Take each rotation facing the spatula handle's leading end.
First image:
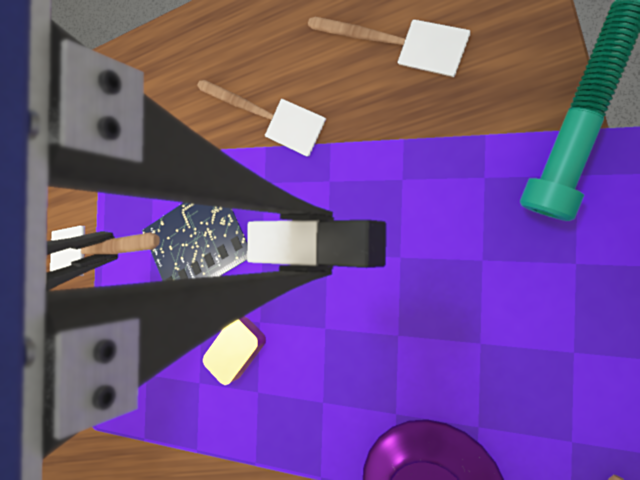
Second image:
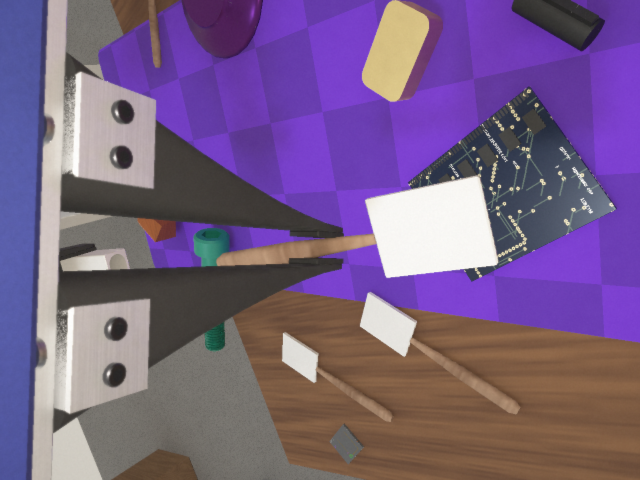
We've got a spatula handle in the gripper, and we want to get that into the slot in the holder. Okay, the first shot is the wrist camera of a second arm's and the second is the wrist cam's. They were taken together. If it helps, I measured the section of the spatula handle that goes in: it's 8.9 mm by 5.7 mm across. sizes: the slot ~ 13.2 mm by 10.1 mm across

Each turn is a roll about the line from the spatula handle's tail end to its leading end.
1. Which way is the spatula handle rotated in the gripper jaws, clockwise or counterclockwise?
clockwise

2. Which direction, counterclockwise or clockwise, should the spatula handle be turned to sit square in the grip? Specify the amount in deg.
20 degrees counterclockwise
